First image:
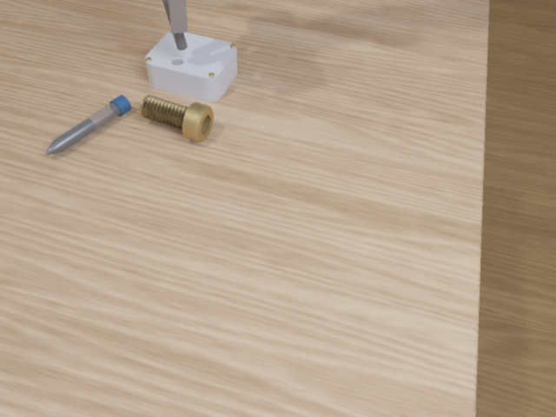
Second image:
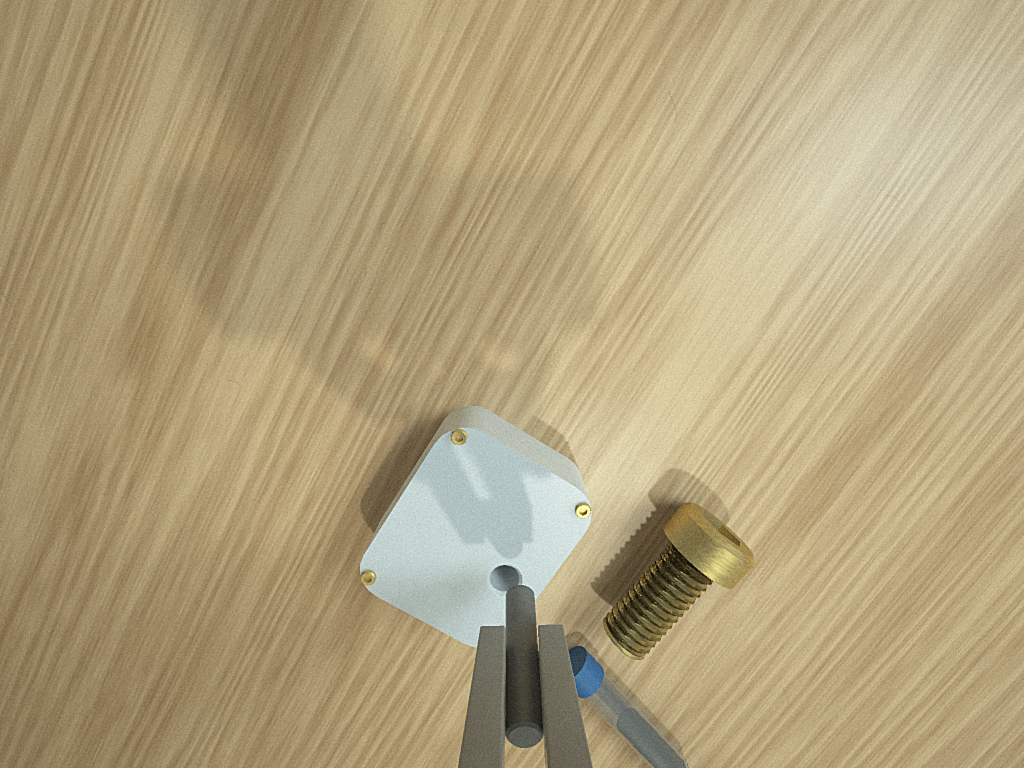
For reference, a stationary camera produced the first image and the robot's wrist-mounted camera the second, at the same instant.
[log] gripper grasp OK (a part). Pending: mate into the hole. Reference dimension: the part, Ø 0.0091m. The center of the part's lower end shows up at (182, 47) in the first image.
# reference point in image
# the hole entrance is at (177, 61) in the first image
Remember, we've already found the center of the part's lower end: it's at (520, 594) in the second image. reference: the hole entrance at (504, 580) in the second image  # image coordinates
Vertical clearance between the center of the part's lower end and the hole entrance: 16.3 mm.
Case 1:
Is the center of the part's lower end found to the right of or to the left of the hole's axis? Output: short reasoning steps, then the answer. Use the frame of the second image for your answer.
Tip at (520, 594), hole at (504, 580)
Gap along the axis ≈ 16.3 mm
Pushed straight in, it lands at (519, 565)
Its miss has a component of 14.8 px right
Scale that way ≈ 2.89 px/mm
Offset = 14.8 / 2.89 = 5.1 mm
So: right

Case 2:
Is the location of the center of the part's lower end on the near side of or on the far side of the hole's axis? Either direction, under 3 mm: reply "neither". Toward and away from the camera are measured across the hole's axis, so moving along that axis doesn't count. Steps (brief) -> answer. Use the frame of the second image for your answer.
The second image: tip at (520, 594), hole at (504, 580)
The first image: tip at (182, 47), hole at (177, 61)
Let g be the gap along the axis, d the offset away from the second image's camera, and s the offset to the right in the second image
s ≈ 5.1 mm
In the second image it looks 4.1 mm out along the axis: 0.56 g + 0.83 d - 0.02 s = 4.1
In the first image it looks 10.8 mm out along the axis: 0.83 g - 0.02 d - 0.55 s = 10.8
Solving: g = 16.2 mm, d = -5.9 mm
So: near side

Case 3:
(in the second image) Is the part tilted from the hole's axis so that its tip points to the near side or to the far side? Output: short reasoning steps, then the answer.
Tip at (520, 594)
30 mm back along its center line: (522, 679)
If it were straight, that would be at (521, 665)
The difference has a component of 14.8 px to the far side
At about 3.21 px/mm, that's 14.8 / 3.21 = 4.6 mm
Its rear end leans asin(4.6 / 30) = 9° that way, so its tip points to the near side
So: near side
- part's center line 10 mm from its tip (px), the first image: (179, 37)
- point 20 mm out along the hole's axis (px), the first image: (174, 41)
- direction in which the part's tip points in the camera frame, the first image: [0.11, 0.60, 0.79]
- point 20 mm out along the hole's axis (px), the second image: (503, 618)
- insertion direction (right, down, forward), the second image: [0.00, -0.23, 0.97]
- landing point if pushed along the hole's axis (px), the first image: (184, 64)
